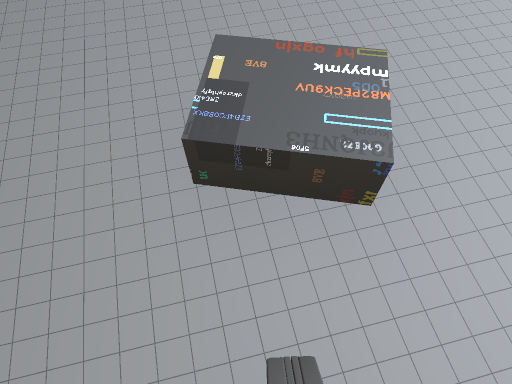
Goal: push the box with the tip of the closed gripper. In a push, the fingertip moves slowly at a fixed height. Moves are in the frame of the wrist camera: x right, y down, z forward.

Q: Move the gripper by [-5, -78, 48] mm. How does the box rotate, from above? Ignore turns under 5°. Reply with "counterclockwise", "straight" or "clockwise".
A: clockwise
